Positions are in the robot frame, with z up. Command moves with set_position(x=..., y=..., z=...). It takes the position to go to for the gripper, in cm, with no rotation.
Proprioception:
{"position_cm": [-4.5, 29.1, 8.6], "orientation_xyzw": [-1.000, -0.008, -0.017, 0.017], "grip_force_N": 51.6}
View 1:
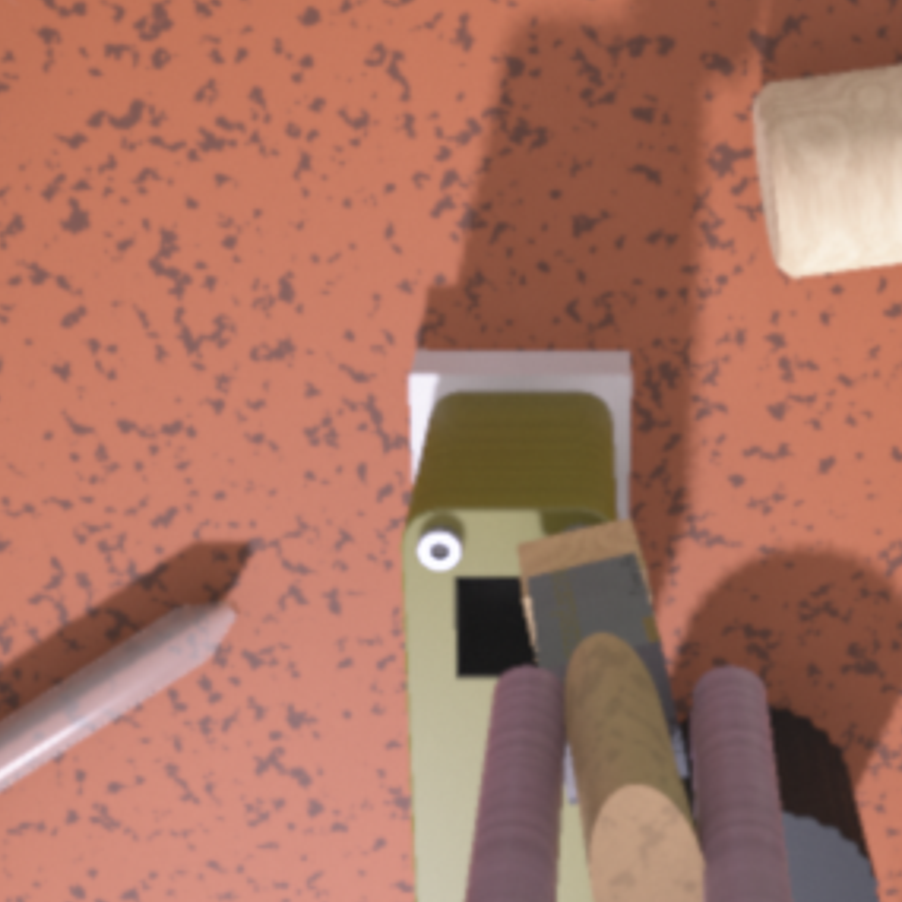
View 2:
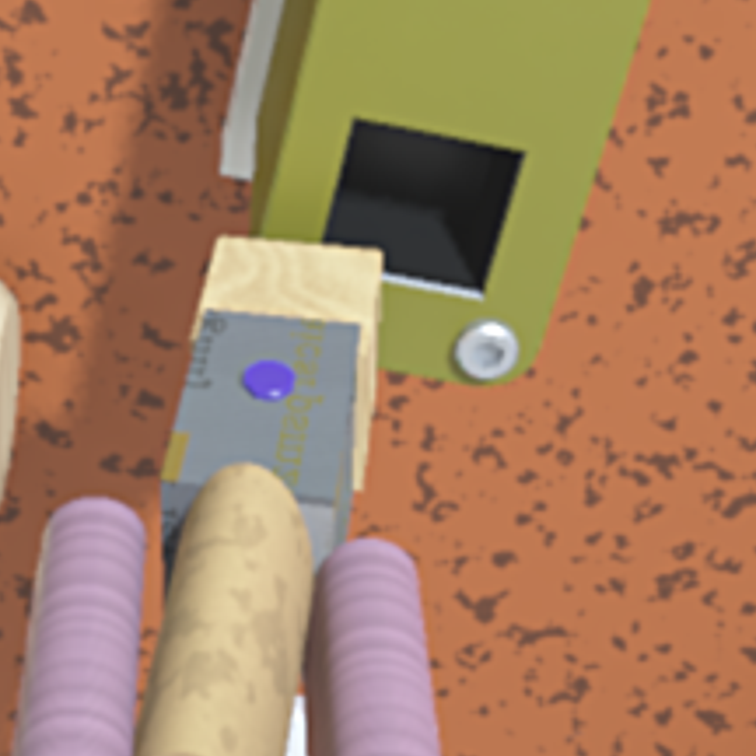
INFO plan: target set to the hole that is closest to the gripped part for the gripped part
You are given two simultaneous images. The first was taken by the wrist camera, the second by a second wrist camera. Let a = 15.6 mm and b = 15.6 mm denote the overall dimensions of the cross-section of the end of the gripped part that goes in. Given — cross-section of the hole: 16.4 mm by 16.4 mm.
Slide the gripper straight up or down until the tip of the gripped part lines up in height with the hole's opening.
set_position(x=-4.5, y=29.1, z=8.2)
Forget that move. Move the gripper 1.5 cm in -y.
set_position(x=-4.5, y=27.6, z=8.6)
